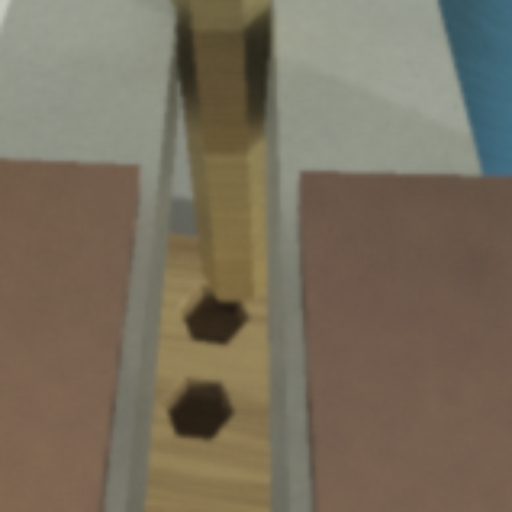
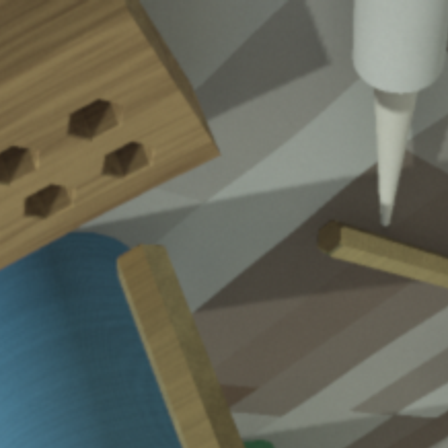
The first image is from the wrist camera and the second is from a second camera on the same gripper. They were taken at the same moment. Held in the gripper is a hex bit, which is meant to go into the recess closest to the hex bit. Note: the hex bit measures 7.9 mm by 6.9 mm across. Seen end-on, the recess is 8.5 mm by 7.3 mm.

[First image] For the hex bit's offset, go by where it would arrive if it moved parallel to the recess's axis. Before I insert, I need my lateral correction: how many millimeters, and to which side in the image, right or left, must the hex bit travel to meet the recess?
3.0 mm, left

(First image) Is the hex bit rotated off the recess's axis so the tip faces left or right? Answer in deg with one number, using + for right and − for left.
0.7

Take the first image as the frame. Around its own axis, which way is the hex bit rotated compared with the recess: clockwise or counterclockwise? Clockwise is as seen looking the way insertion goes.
Counterclockwise

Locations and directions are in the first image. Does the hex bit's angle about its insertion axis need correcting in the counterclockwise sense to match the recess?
No.

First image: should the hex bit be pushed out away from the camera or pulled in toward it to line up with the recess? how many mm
pushed out away from the camera, 0.9 mm

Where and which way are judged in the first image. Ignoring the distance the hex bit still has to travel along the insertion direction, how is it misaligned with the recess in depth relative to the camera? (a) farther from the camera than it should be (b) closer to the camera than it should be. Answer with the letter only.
b
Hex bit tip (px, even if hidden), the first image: (237, 274)
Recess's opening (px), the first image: (213, 313)
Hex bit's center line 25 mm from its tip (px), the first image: (231, 186)
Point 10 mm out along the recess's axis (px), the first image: (211, 286)
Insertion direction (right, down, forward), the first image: [0.00, 0.52, 0.85]
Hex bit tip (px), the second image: (140, 257)
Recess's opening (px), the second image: (128, 160)
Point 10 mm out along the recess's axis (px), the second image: (147, 213)
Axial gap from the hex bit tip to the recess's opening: 16.1 mm
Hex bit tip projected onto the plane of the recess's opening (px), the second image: (108, 169)
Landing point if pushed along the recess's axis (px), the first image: (238, 319)

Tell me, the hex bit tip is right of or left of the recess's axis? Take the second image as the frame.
Left
